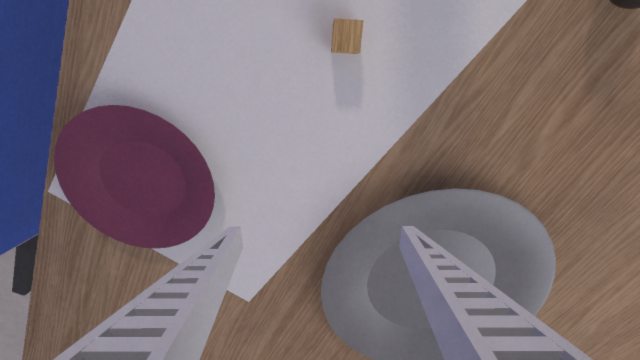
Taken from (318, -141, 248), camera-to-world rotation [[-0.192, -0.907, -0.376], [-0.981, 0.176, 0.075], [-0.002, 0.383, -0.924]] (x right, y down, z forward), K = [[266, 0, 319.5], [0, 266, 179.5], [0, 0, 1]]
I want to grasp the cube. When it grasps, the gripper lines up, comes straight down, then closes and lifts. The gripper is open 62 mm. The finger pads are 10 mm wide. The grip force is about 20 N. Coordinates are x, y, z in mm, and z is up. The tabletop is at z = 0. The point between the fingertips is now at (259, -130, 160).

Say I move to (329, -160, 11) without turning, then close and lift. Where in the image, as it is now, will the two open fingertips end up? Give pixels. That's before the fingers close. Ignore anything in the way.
(302, 50) and (379, 50)

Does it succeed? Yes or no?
Yes
